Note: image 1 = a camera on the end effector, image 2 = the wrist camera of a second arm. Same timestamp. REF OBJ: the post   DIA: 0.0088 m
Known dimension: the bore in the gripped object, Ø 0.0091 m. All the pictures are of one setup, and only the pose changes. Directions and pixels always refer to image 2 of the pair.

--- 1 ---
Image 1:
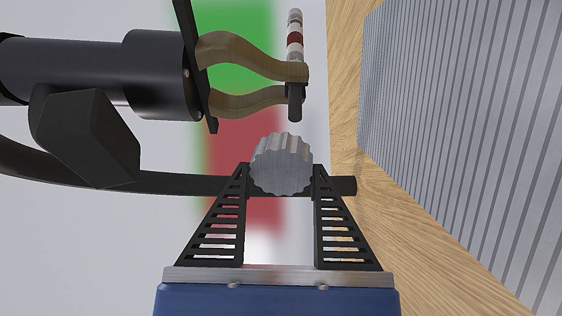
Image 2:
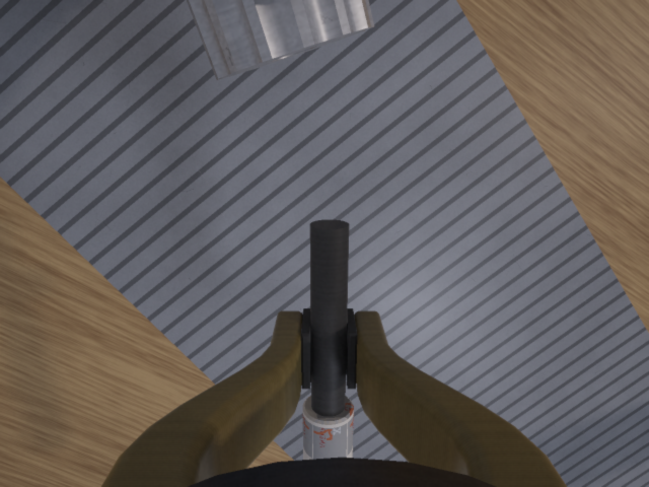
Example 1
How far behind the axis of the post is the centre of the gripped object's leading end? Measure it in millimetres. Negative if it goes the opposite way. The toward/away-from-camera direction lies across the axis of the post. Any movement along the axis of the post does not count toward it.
-6.6

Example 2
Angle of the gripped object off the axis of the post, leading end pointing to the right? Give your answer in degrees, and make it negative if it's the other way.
17.3

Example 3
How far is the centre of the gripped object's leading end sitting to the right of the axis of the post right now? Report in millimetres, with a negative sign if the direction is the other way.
-7.0

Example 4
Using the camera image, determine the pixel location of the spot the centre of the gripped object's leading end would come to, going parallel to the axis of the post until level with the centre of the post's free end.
(297, 232)

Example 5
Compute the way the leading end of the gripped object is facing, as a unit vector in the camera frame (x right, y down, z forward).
[0.29, 0.87, 0.40]

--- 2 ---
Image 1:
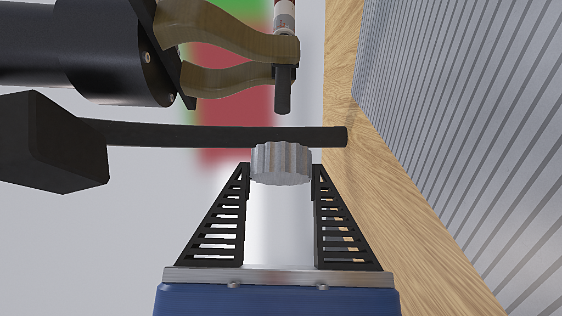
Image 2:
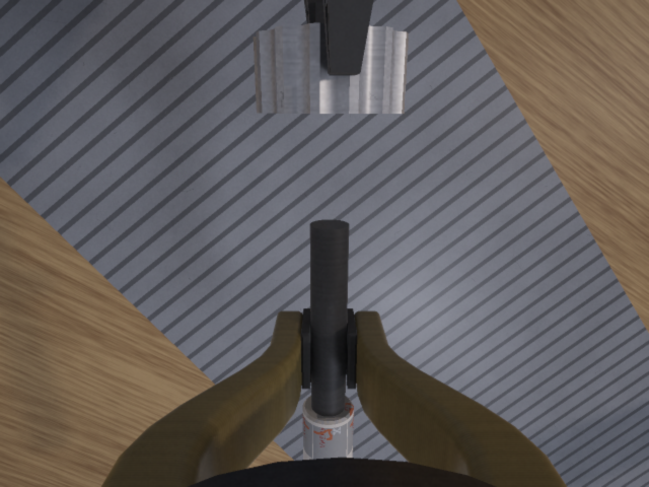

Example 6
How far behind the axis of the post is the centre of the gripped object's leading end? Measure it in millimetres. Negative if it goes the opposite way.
0.0

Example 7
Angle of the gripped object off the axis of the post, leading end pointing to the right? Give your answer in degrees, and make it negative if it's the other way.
0.0

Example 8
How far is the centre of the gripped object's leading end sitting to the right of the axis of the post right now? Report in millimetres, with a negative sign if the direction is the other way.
0.0

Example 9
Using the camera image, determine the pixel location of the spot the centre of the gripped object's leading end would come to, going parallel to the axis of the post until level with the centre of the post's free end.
(329, 224)

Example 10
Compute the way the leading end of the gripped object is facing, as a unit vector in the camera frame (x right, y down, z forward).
[0.00, 0.95, 0.31]

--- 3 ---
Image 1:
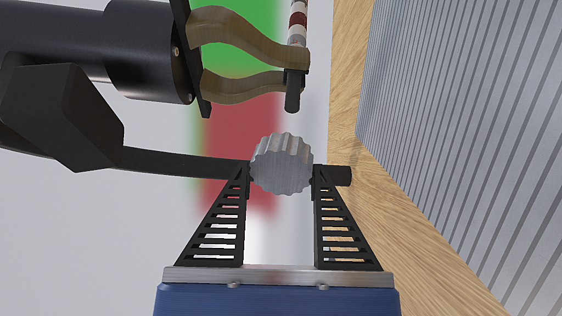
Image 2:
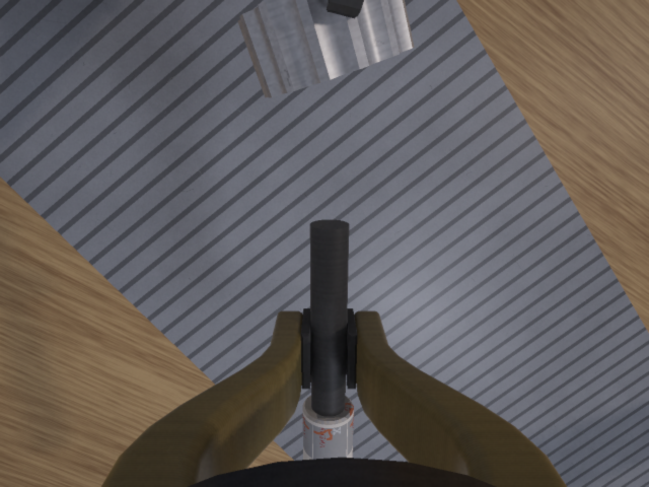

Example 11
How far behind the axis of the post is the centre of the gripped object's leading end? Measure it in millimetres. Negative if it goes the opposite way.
-2.1

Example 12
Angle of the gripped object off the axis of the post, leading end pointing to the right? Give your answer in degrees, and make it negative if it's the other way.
17.9

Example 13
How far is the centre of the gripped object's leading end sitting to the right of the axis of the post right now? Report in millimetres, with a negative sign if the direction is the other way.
1.4

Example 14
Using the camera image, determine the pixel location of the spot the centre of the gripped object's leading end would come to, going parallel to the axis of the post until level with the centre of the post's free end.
(335, 226)

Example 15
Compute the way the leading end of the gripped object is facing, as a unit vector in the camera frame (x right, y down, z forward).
[0.31, 0.86, 0.40]

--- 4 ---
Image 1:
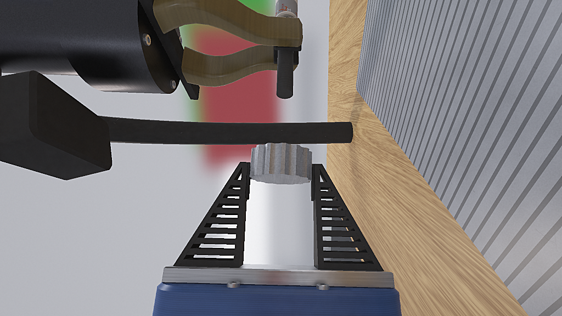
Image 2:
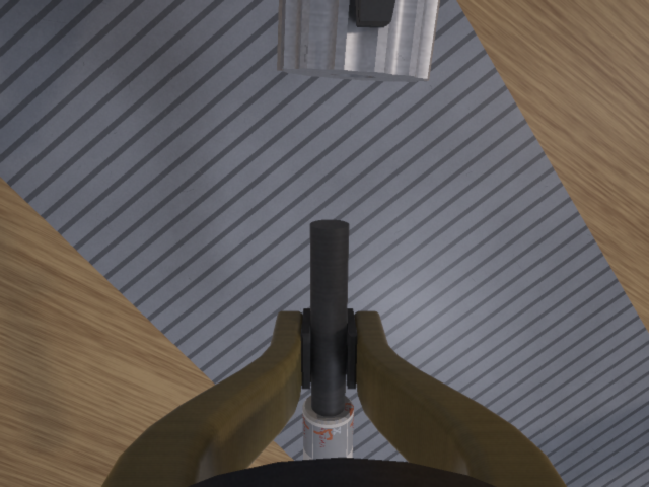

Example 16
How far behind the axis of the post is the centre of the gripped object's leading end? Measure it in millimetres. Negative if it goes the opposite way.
-0.4

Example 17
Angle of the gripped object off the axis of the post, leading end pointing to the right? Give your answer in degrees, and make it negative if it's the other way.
-3.7

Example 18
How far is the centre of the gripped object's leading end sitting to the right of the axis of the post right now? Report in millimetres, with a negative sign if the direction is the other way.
4.4

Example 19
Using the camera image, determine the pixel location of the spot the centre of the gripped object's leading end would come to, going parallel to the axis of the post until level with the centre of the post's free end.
(349, 224)

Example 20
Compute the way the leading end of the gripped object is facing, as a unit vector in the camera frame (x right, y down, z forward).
[-0.07, 0.94, 0.33]
